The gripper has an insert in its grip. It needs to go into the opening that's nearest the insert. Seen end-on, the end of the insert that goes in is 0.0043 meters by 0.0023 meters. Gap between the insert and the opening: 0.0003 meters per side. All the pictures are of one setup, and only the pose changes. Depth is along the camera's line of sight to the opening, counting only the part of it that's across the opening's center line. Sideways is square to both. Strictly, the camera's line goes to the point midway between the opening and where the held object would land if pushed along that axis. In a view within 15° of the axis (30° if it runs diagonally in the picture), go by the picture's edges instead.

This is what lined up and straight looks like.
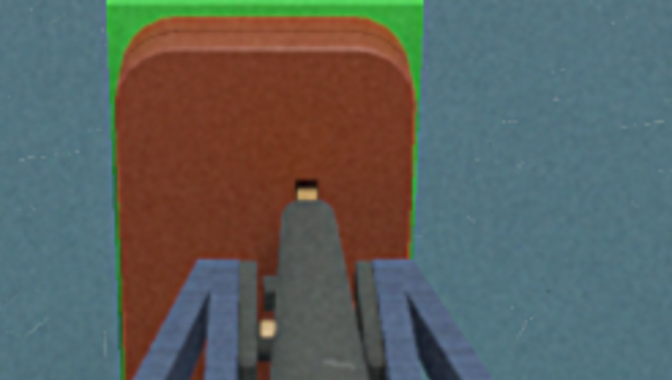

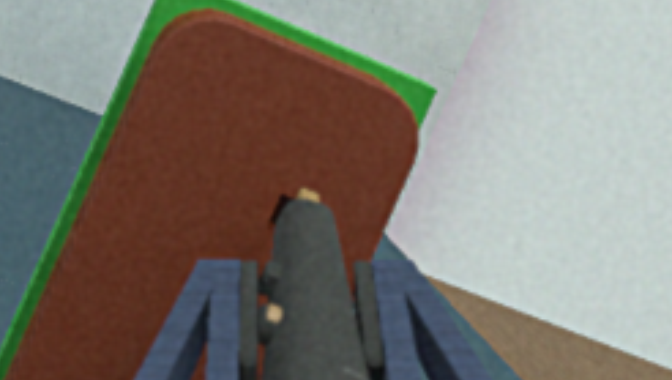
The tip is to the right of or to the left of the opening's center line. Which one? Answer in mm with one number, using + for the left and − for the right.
-2.8
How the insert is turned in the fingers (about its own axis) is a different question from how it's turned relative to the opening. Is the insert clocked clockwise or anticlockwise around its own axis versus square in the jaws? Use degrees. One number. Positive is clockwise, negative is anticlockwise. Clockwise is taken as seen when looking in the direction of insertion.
24
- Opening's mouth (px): (283, 214)
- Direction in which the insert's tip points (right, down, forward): [0.00, -0.33, 0.94]

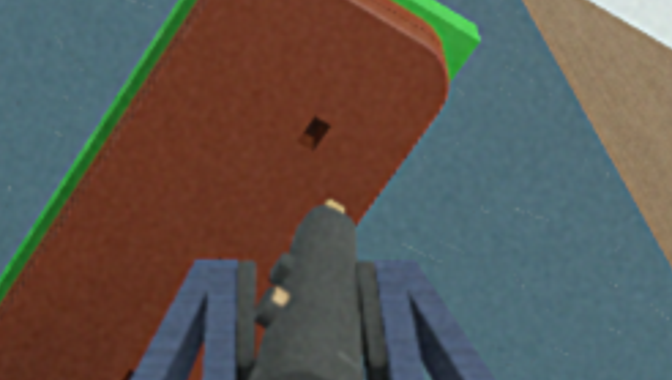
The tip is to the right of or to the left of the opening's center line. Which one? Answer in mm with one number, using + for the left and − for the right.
-1.8
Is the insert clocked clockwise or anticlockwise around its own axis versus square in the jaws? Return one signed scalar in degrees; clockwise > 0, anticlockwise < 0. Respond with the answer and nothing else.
32
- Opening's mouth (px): (313, 133)
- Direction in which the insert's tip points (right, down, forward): [0.11, -0.24, 0.96]

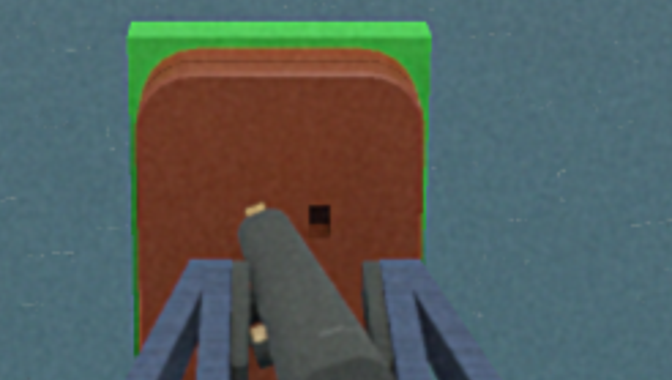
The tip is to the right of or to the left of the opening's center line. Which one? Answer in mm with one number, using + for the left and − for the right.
7.7
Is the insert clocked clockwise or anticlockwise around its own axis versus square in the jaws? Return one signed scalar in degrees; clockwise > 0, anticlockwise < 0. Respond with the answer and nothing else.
-17
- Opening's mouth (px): (319, 222)
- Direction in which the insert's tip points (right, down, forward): [-0.19, -0.20, 0.96]

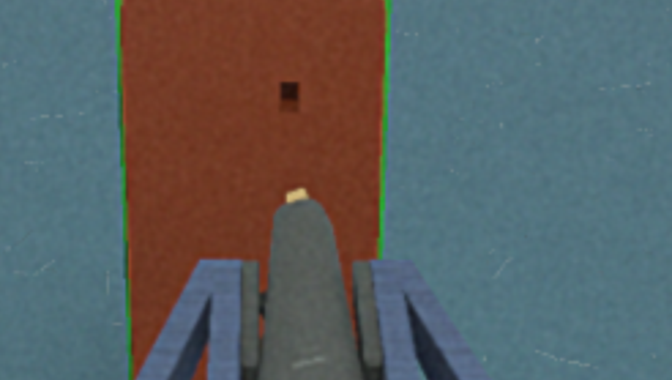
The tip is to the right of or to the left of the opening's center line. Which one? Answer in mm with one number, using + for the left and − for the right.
-0.9
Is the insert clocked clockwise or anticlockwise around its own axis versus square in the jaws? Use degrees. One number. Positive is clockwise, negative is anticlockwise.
-24
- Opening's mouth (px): (289, 98)
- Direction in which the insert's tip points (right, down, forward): [0.00, -0.33, 0.94]

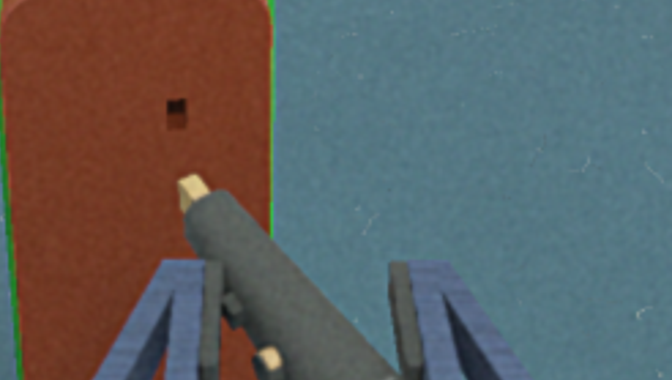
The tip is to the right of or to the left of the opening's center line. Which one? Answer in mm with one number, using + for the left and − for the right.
0.1
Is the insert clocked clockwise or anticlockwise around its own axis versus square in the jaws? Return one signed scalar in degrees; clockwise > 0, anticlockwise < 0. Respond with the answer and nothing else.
1
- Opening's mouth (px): (176, 114)
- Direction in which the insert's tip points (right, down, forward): [-0.52, -0.48, 0.71]

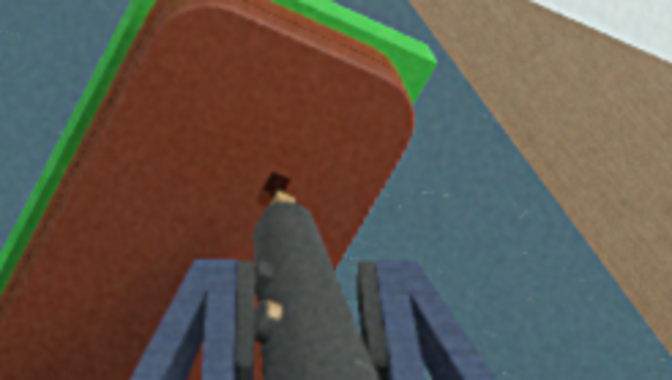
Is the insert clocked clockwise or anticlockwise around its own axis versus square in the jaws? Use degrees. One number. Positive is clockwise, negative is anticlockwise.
27
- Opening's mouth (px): (273, 190)
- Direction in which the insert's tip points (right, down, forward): [-0.10, -0.30, 0.95]

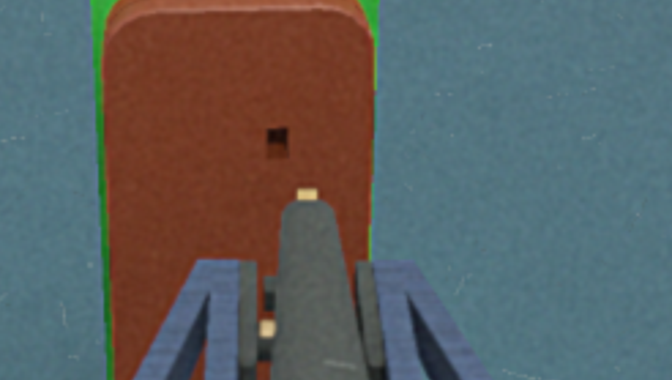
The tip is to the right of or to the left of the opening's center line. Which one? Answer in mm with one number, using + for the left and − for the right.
-2.4
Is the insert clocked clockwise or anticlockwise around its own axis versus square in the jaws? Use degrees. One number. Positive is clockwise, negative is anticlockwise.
0
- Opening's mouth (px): (277, 143)
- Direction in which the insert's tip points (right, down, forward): [0.00, -0.33, 0.94]
